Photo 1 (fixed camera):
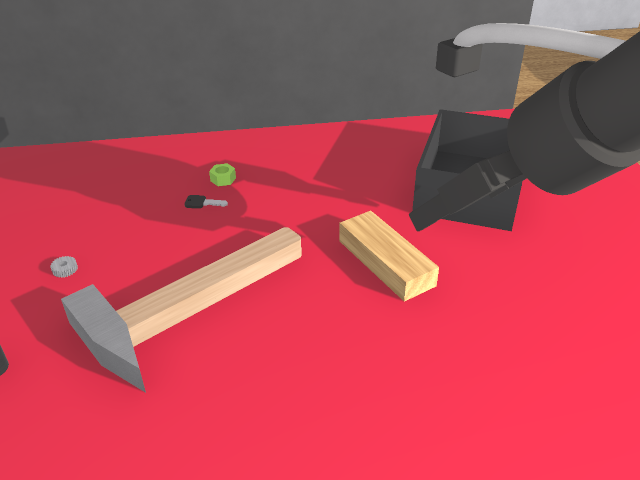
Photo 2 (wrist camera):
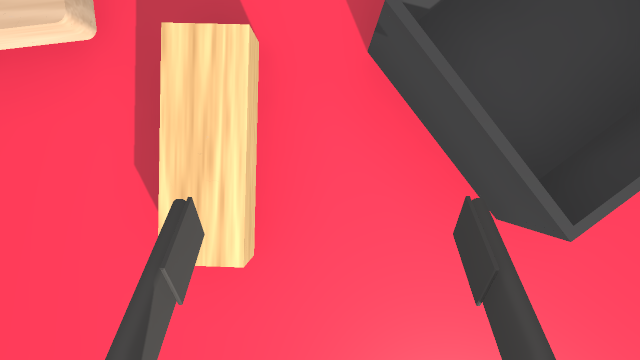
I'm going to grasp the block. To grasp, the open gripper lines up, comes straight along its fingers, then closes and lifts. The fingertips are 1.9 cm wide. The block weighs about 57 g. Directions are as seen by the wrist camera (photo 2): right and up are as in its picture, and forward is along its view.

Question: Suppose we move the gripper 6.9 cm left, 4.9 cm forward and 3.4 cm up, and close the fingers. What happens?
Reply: It's held firmly, and lifts cleanly.

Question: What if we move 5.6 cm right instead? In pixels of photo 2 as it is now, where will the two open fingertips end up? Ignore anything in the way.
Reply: [365, 215] and [628, 215]

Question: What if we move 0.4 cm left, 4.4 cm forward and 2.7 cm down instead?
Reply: [222, 265] and [414, 265]

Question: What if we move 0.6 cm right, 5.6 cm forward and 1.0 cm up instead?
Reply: [248, 184] and [427, 183]

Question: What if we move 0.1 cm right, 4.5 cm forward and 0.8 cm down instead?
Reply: [231, 223] and [423, 223]
